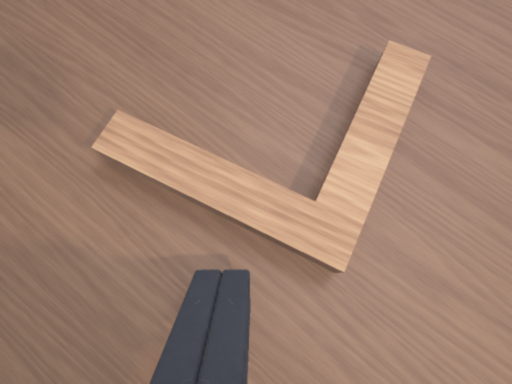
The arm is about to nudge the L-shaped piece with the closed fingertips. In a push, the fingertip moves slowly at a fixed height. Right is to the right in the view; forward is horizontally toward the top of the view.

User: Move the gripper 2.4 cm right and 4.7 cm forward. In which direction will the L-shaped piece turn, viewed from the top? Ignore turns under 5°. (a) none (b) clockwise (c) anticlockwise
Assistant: a

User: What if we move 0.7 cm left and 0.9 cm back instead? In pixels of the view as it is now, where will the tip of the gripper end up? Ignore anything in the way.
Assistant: [207, 308]
